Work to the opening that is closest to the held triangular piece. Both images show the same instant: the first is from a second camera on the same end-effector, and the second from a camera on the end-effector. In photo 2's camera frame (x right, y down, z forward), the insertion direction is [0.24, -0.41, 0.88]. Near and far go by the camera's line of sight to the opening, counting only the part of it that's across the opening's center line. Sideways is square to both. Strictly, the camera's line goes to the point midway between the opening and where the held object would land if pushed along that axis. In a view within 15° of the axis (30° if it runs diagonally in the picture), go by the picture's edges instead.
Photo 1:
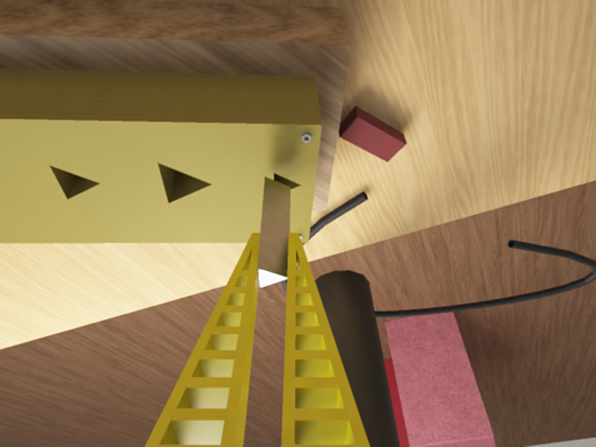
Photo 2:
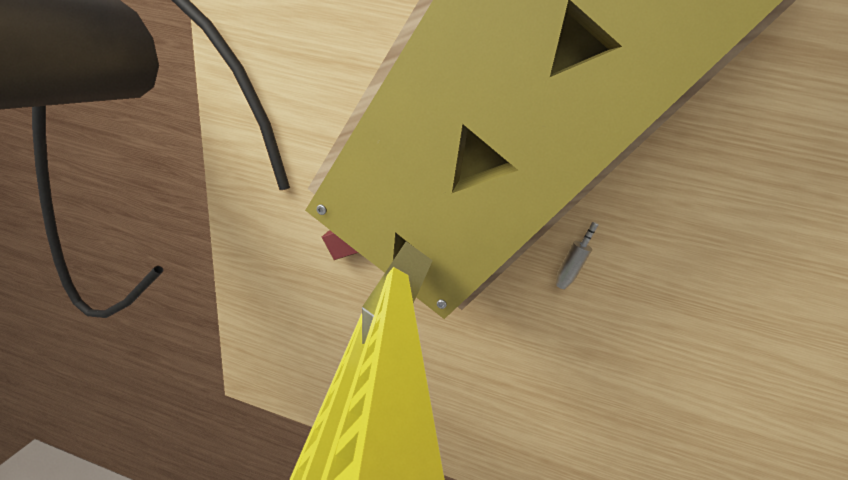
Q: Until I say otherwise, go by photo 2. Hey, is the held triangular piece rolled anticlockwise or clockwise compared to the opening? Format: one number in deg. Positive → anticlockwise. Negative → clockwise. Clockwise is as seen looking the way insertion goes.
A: 3.0

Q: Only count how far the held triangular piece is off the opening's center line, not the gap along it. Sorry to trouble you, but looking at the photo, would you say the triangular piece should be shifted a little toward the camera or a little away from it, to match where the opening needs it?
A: away

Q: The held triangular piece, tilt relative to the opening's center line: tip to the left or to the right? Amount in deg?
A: Left, 0.3°
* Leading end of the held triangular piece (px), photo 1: [274, 186]
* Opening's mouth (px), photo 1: [283, 185]
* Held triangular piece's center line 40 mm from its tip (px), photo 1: [269, 266]
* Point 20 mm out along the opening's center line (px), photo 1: [283, 219]
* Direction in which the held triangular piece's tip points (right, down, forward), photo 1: [0.00, -0.75, 0.66]
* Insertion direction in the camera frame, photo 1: [-0.04, -0.75, 0.66]
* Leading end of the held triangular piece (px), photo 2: [414, 257]
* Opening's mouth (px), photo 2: [403, 250]
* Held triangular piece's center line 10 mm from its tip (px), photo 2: [407, 269]
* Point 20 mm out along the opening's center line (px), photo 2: [387, 275]
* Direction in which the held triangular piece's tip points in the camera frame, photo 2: [0.22, -0.38, 0.90]
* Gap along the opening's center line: 5.7 mm
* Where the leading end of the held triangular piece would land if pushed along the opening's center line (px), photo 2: [418, 250]
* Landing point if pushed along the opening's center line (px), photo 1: [273, 177]
